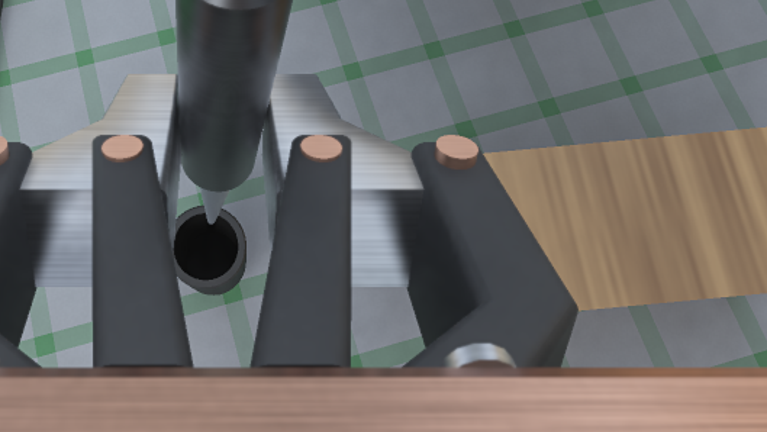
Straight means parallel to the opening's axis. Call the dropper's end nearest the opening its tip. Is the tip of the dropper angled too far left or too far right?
Too far left
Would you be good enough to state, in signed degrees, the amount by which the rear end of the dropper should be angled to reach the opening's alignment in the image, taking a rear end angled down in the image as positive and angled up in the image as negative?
+8°
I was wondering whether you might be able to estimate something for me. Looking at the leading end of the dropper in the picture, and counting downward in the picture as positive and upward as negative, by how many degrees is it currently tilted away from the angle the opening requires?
+8°
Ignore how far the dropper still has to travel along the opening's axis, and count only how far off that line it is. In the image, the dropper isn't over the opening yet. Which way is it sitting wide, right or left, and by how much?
Right, 1.7 mm
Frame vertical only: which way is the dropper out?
Toward the top
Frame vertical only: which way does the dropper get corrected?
Toward the bottom
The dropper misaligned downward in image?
No
